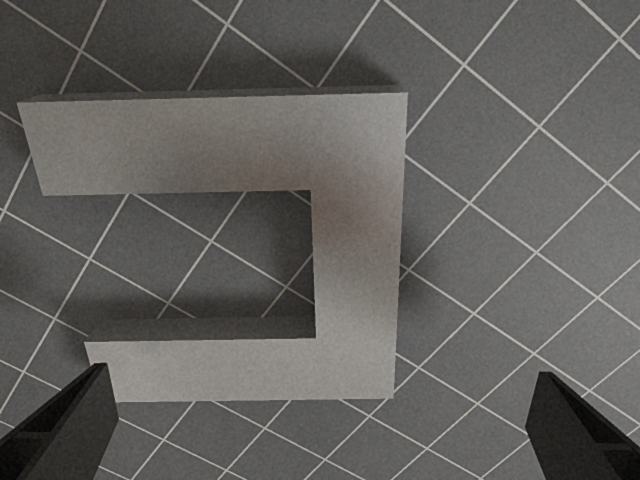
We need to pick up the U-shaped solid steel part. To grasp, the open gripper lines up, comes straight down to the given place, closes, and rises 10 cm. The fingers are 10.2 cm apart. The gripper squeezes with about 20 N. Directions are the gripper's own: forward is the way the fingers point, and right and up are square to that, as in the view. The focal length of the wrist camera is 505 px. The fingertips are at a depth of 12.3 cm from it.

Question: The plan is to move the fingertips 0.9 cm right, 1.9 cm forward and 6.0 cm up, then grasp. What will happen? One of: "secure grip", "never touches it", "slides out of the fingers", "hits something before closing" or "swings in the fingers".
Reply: hits something before closing
